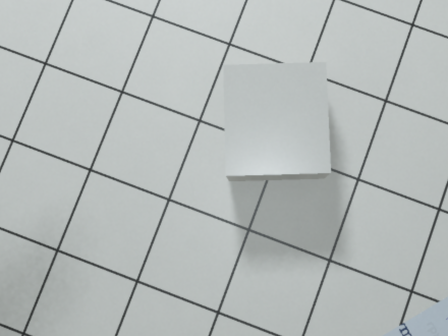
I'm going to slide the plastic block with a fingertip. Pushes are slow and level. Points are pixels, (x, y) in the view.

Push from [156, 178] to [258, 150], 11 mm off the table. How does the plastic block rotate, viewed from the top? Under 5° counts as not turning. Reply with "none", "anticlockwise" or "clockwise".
anticlockwise
